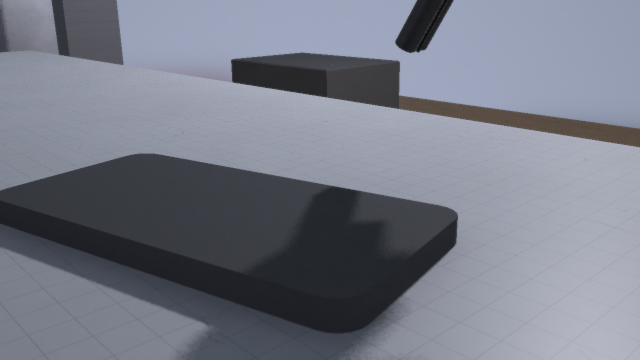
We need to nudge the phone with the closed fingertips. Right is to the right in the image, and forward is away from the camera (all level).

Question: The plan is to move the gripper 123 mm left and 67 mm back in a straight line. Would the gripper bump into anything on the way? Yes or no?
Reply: No
